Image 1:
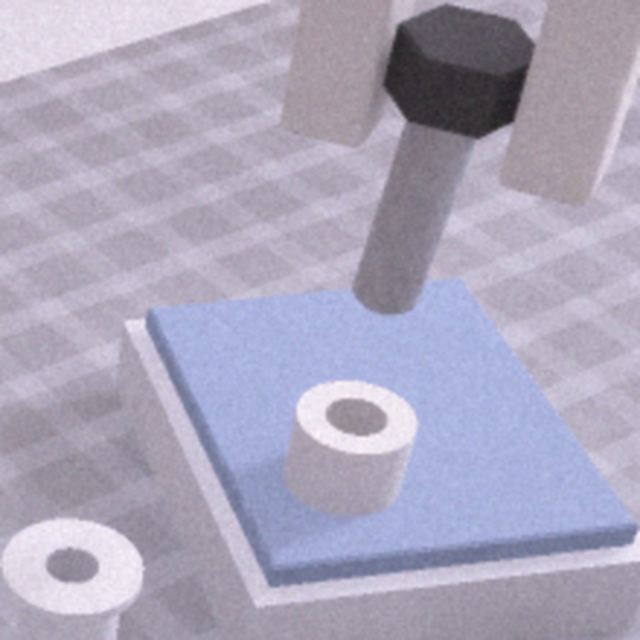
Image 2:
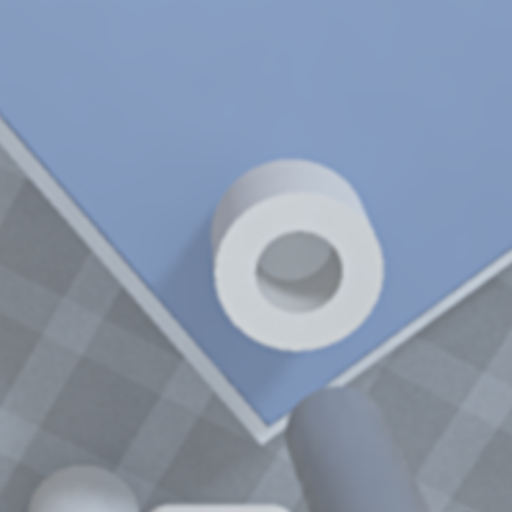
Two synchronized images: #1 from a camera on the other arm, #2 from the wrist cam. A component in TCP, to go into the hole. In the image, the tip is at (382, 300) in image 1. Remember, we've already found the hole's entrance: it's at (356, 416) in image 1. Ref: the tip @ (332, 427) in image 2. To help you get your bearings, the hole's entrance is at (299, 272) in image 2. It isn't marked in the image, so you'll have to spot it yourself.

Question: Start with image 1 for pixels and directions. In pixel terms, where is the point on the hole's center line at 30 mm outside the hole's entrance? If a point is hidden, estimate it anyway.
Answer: (393, 262)
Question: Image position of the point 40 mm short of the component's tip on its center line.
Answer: (464, 61)
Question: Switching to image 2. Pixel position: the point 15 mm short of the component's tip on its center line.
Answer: (364, 501)
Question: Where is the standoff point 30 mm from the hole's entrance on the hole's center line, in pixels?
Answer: (327, 381)
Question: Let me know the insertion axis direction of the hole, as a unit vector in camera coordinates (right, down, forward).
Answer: [0.00, -0.23, 0.97]
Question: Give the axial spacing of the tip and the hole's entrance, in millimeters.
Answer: 27.1 mm
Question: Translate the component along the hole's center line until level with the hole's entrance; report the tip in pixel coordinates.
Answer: (305, 322)
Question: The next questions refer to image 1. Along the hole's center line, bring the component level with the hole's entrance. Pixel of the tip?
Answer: (349, 439)
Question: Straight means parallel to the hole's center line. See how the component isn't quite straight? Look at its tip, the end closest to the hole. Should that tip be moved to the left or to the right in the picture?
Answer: Right
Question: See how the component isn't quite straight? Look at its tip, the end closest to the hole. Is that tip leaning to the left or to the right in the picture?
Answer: Left
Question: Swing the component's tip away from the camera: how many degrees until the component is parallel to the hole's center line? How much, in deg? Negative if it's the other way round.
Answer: -1
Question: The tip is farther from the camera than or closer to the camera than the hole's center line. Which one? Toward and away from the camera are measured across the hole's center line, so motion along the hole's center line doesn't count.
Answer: Closer
